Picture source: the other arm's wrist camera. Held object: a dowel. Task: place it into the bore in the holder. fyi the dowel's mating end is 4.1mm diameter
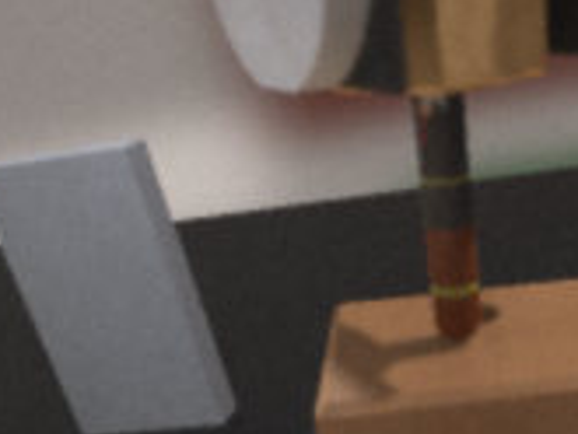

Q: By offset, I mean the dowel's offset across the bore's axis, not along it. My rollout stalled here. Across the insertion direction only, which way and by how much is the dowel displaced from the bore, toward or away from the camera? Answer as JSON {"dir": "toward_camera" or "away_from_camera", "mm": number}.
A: {"dir": "toward_camera", "mm": 5.9}
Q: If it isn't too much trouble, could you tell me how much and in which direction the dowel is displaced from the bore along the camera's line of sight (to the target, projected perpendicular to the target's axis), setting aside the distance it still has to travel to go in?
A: 5.9 mm toward the camera
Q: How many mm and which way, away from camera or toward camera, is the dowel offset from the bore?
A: 5.9 mm toward the camera.
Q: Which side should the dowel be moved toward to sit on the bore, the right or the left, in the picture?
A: right
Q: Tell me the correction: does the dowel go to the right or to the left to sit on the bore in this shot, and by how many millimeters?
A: To the right, 1.4 millimeters
